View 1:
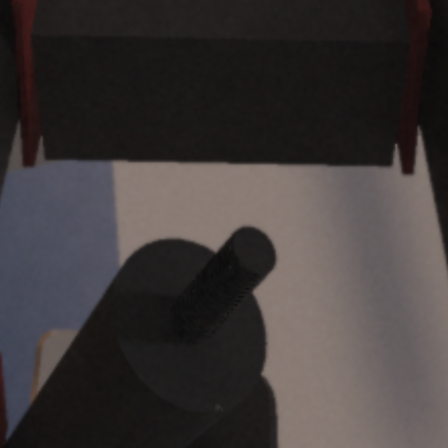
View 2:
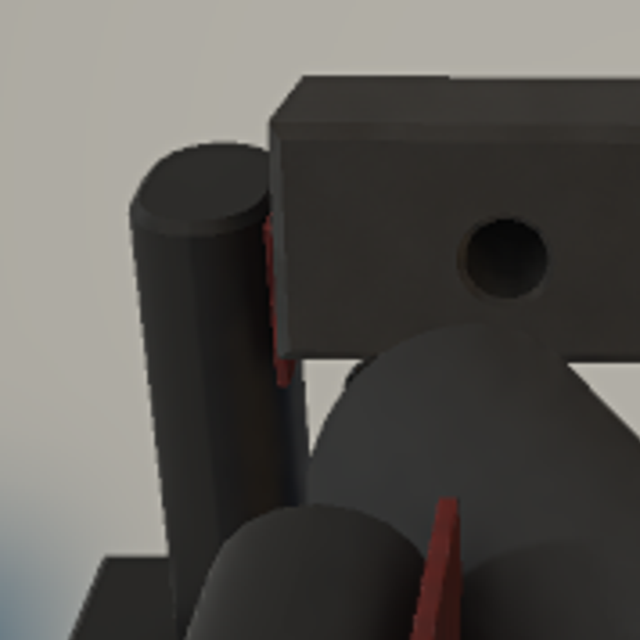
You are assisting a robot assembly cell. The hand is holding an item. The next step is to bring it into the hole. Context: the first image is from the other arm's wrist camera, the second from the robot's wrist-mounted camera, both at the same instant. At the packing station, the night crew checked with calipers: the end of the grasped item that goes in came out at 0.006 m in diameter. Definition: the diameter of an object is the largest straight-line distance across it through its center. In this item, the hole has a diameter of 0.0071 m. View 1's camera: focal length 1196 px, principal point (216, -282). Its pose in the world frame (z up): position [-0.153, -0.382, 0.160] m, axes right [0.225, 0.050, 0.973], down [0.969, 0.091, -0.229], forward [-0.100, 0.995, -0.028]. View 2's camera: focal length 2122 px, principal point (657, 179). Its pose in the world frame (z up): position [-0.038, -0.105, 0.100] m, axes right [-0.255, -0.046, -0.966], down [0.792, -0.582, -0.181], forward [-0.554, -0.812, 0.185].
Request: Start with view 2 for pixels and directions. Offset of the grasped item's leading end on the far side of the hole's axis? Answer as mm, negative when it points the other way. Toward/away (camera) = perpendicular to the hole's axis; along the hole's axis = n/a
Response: 4.4

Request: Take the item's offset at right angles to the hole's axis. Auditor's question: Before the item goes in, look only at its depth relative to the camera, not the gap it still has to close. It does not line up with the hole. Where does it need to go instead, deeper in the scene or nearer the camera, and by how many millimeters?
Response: Nearer the camera, 4.4 mm

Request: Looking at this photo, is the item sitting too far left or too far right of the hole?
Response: It's sitting too far left.

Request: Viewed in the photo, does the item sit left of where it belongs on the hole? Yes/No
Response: Yes

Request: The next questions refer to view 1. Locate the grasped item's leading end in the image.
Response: (254, 249)

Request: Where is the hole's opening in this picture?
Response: (188, 91)

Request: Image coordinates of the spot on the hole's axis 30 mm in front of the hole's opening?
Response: (189, 259)

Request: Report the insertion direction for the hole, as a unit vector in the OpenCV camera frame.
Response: [0.01, -0.83, -0.55]

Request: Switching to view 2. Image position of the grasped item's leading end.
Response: (379, 388)

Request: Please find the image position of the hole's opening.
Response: (505, 261)

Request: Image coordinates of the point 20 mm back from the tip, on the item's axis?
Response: (474, 488)

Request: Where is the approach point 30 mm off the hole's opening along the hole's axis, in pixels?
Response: (472, 390)

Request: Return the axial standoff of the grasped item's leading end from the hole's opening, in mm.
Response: 24.1

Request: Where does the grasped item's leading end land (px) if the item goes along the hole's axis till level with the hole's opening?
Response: (417, 285)

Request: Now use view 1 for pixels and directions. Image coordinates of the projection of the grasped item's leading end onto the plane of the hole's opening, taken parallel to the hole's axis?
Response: (261, 110)

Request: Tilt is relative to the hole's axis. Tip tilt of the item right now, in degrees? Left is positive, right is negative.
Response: -26°
